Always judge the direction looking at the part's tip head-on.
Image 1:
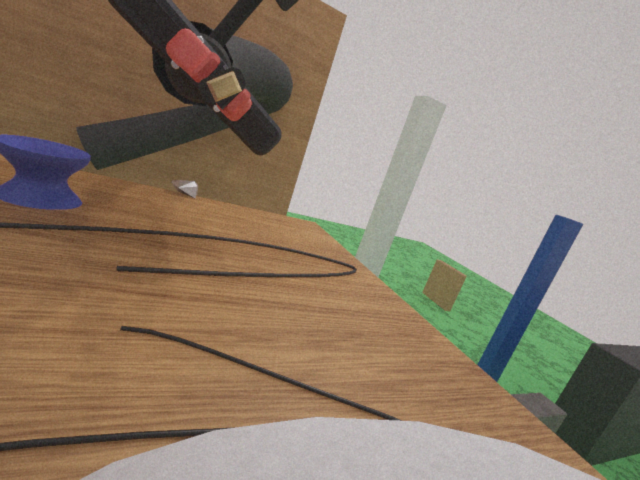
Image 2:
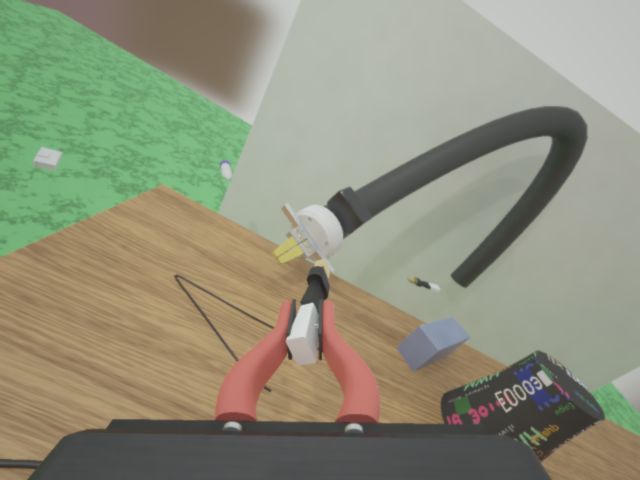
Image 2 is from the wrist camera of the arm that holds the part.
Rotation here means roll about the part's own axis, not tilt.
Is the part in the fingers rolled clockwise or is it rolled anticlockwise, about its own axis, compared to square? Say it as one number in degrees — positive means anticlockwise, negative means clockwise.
-20
